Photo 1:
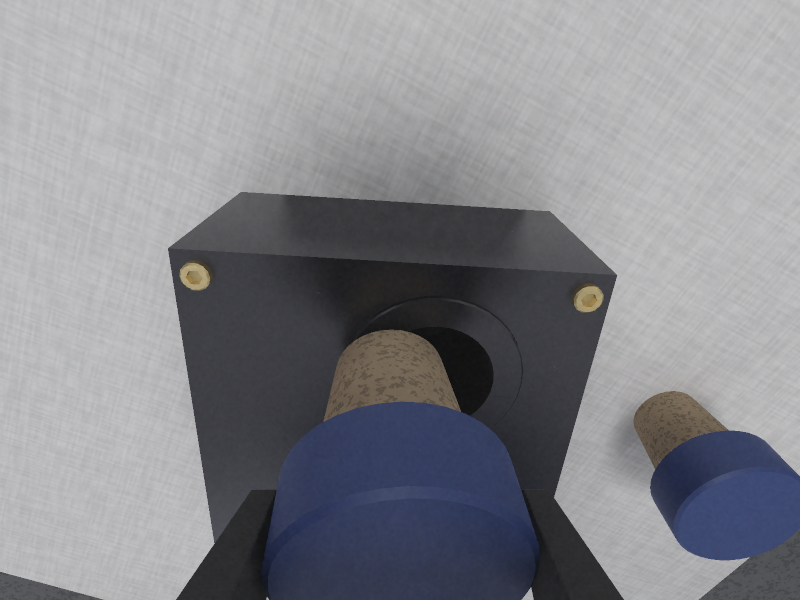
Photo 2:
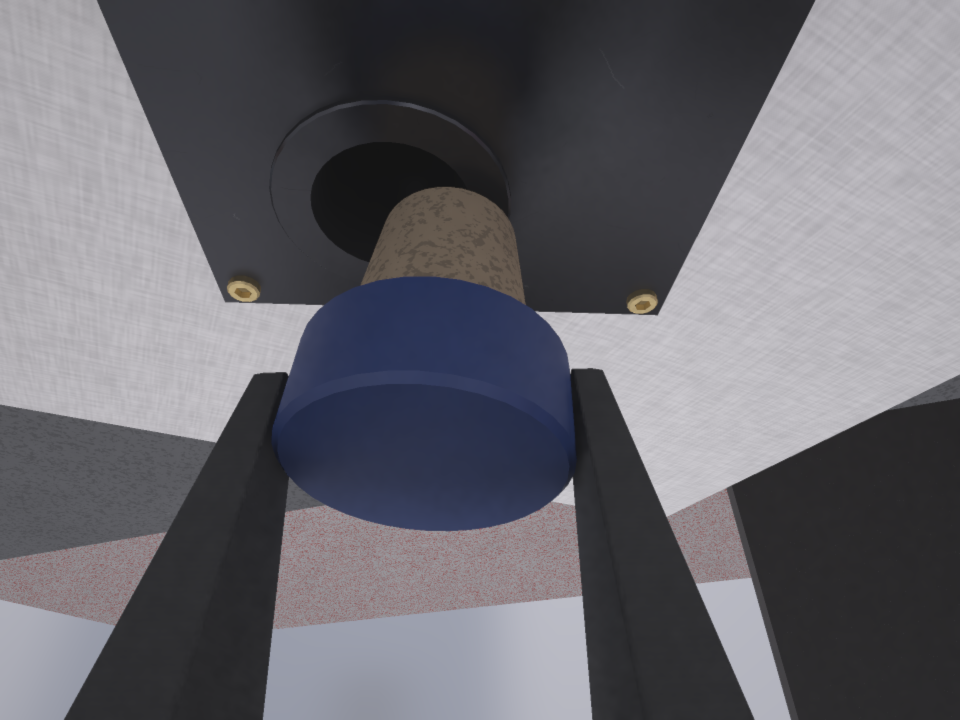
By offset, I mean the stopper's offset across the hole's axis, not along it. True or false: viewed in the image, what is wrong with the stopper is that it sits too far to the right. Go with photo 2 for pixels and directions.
True

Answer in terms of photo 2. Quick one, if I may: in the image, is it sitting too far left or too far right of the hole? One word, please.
right

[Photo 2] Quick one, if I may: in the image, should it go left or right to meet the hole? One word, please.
left

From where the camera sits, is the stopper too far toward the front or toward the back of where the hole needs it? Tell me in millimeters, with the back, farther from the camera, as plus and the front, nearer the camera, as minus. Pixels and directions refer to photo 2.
+3.2 mm

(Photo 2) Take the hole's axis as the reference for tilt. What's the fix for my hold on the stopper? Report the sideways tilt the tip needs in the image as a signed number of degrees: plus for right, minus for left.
-4°

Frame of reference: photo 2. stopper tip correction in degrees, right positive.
-4

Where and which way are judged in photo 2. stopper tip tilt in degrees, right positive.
4

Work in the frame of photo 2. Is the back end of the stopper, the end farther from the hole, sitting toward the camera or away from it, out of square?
Toward the camera

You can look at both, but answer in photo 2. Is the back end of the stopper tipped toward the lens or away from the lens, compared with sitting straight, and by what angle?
Toward the lens, 4°
